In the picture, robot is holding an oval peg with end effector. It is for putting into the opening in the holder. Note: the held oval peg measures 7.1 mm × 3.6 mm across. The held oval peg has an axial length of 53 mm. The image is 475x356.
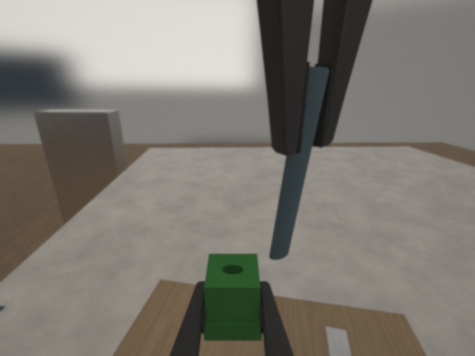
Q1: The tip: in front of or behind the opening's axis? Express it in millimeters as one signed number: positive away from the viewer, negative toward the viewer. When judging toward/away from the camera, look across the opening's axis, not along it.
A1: -9.5

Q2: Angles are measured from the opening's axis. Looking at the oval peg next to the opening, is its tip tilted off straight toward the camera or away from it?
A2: Its tip is tilted off away from the camera.

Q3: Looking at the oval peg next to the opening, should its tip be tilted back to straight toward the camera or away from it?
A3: Its tip should be tilted back toward the camera.

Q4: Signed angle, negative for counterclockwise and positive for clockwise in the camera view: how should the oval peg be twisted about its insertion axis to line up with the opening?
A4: 31°

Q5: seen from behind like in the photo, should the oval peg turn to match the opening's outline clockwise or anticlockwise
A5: clockwise

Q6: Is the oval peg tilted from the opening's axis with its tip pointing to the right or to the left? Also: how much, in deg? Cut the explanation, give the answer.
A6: left, 4°

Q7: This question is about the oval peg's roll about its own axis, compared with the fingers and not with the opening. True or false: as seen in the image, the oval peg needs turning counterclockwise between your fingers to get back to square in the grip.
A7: True

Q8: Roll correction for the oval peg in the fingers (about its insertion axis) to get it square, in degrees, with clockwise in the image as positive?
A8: -6°
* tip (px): (278, 255)
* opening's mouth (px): (232, 269)
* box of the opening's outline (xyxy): [222, 264, 243, 274]
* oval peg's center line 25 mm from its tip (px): (292, 185)
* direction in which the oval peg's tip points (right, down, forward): [-0.06, 0.87, 0.48]
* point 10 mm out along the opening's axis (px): (232, 249)
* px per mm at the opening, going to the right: 2.6
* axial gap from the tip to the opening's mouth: 17.7 mm
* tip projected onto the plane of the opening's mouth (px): (274, 294)
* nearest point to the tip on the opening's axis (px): (232, 232)
